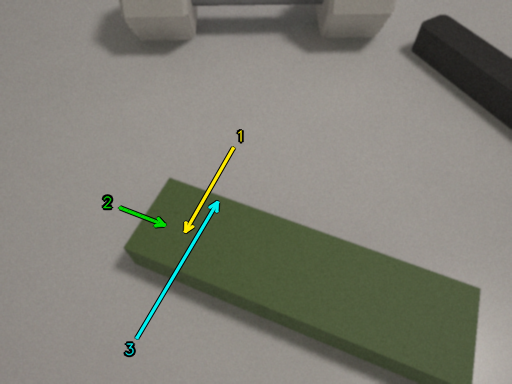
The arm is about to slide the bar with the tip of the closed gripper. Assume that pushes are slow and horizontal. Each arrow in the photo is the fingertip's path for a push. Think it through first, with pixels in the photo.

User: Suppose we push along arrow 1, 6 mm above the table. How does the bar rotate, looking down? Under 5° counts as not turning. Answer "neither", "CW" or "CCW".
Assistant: Center of mass: (294, 275)
Path: (233, 148) to (185, 231)
Looking along the push, its line passes 62 mm right of the center of mass.
Pushing on the right turns it counterclockwise.
Answer: CCW
